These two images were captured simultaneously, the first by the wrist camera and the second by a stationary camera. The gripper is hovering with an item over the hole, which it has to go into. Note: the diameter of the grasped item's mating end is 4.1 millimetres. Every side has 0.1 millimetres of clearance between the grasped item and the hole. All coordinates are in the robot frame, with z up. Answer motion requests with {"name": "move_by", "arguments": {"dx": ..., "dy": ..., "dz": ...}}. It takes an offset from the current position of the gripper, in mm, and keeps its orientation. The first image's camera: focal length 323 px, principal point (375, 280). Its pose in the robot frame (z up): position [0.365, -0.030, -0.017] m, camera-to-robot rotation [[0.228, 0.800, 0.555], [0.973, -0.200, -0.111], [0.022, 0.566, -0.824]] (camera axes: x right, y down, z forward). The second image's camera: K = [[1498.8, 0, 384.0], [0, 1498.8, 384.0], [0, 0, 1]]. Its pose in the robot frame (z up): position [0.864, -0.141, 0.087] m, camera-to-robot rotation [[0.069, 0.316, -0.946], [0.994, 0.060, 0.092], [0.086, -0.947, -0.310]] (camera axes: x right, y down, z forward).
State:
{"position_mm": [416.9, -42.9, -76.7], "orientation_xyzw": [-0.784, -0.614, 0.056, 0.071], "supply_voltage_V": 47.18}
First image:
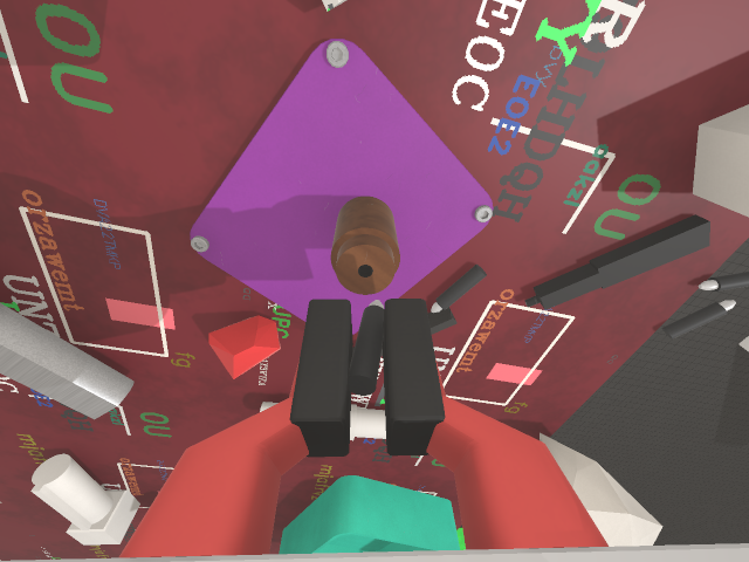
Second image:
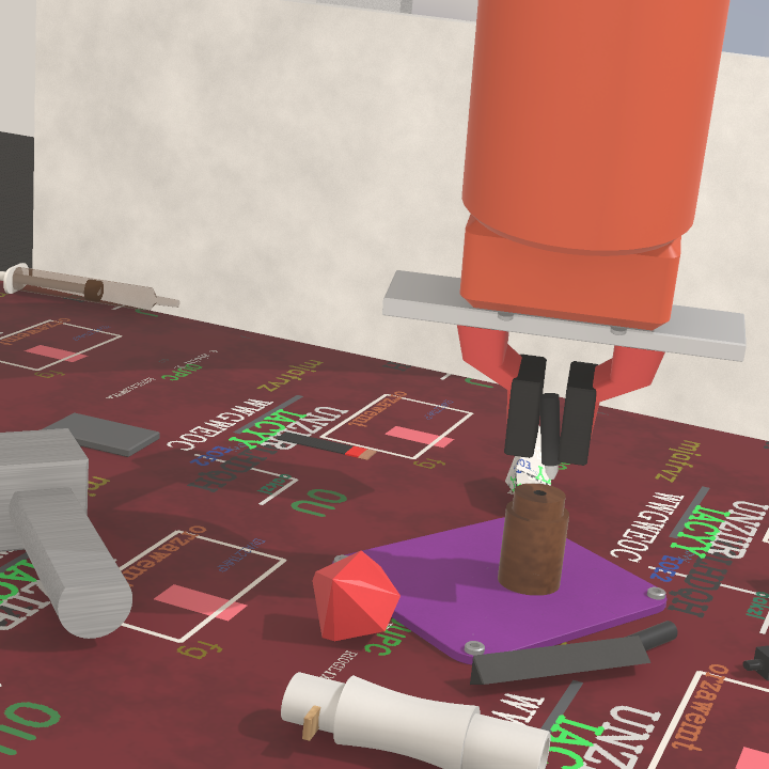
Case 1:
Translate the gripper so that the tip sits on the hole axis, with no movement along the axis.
{"name": "move_by", "arguments": {"dx": -5.9, "dy": -1.9, "dz": 0.0}}
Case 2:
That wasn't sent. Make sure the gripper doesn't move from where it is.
{"name": "move_by", "arguments": {"dx": 0.0, "dy": 0.0, "dz": 0.0}}
